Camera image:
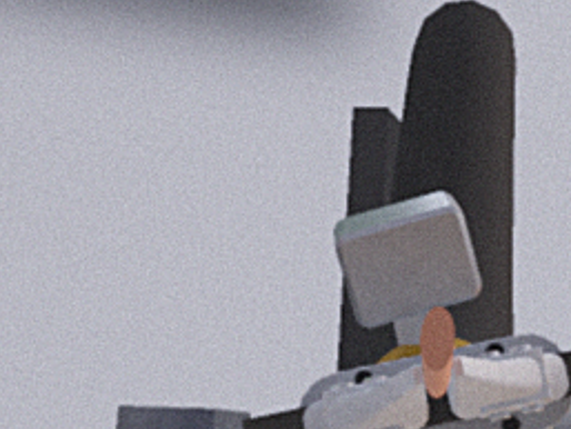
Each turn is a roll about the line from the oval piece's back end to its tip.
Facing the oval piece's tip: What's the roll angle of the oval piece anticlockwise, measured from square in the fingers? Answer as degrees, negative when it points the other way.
-14
